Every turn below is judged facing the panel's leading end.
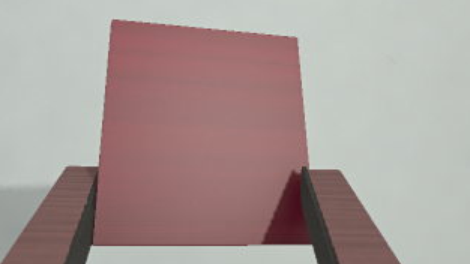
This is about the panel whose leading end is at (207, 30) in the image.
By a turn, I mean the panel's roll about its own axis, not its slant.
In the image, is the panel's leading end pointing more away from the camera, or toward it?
away
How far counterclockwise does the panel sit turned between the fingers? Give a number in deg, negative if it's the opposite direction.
15
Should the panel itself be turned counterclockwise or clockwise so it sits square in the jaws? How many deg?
15 degrees clockwise
